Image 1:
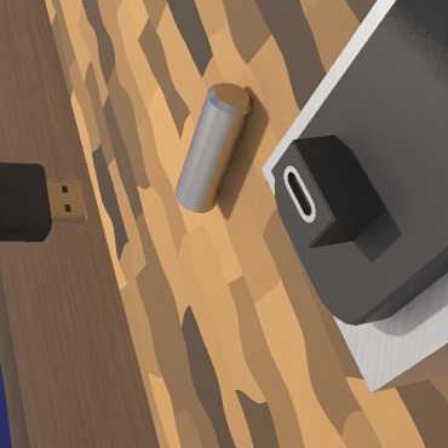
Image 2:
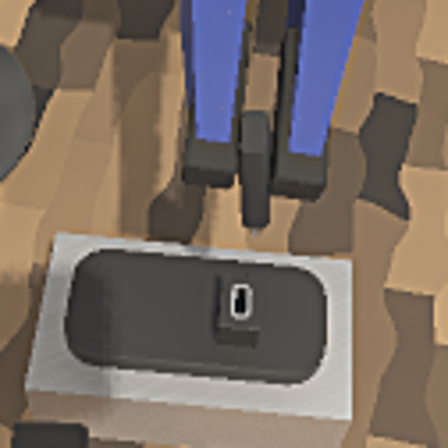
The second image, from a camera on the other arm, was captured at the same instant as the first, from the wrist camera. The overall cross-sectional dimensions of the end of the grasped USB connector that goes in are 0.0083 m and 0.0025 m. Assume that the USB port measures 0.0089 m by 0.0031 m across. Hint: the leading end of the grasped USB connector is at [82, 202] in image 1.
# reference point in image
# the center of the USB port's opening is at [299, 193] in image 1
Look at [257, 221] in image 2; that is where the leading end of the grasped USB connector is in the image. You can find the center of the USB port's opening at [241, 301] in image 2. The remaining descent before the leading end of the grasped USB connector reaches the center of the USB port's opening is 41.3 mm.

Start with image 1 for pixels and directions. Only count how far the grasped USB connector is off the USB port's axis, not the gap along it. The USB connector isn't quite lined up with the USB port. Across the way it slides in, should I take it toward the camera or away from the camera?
toward
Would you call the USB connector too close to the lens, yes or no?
No
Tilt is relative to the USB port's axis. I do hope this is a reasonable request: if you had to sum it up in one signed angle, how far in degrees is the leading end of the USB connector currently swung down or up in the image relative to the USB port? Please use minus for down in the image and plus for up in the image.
-8°
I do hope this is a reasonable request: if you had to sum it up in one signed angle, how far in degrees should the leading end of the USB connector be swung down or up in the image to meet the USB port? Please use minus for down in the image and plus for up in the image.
+8°
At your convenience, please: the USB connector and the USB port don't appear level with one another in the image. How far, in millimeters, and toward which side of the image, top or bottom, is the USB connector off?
Toward the top, 3.6 mm
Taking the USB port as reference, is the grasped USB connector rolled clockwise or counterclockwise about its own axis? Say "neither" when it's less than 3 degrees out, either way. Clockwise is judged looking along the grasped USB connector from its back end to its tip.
neither
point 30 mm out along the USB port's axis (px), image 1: [150, 215]
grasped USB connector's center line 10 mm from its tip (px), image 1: [26, 201]
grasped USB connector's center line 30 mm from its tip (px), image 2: [254, 141]
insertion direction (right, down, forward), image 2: [-0.04, 0.51, 0.86]
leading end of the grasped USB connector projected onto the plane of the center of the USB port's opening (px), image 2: [241, 314]
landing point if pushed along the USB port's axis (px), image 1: [288, 175]
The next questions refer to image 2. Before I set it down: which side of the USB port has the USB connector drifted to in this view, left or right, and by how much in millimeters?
Right, 0.7 millimeters
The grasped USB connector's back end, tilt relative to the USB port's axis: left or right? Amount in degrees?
left, 6 degrees
